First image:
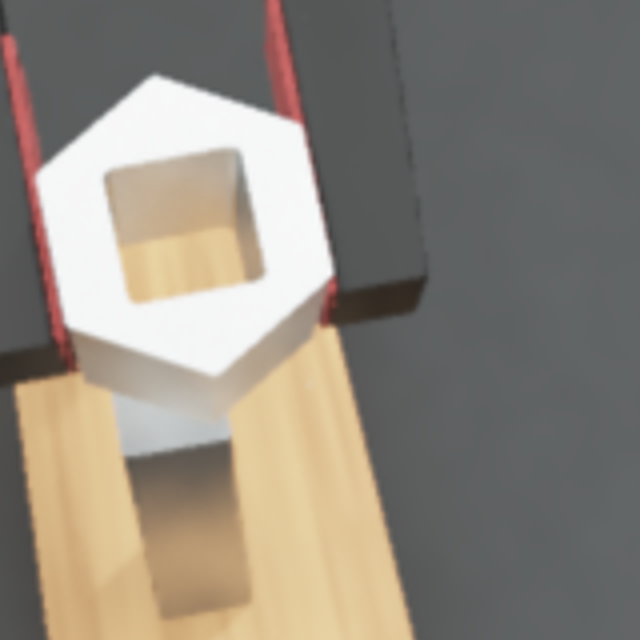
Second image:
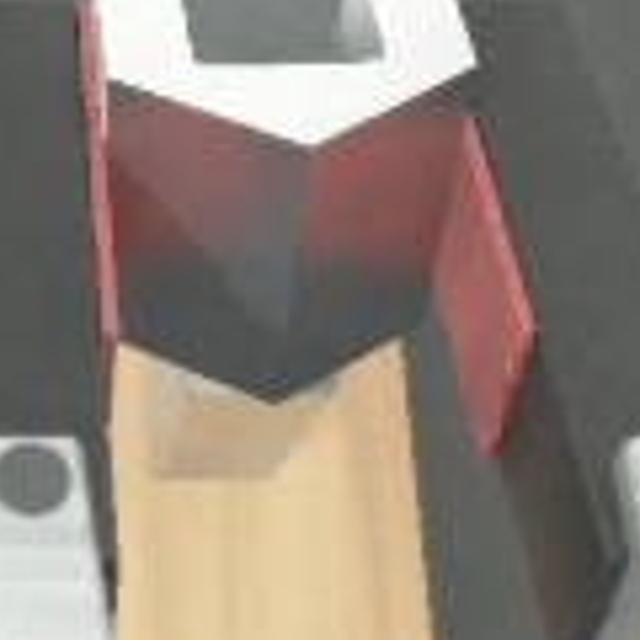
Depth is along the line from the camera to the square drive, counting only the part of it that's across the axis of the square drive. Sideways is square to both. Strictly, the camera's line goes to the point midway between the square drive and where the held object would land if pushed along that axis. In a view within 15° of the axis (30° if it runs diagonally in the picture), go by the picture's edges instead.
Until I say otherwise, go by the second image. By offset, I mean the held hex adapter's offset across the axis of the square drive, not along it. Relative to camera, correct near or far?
Far

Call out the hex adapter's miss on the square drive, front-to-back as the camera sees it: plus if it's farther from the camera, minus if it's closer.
-1.9 mm

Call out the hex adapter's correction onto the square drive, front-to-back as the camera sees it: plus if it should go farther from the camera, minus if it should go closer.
+1.9 mm

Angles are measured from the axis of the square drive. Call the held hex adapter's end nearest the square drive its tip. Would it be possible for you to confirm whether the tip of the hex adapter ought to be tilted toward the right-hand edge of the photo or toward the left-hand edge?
It ought to be tilted toward the left-hand edge.

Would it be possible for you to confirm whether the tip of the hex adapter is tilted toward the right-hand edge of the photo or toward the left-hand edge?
It is tilted toward the right-hand edge.

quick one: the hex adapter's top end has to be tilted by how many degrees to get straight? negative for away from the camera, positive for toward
+22°

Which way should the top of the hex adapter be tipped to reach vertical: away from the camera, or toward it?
toward

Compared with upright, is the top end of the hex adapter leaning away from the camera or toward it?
away

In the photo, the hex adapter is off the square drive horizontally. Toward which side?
The left side
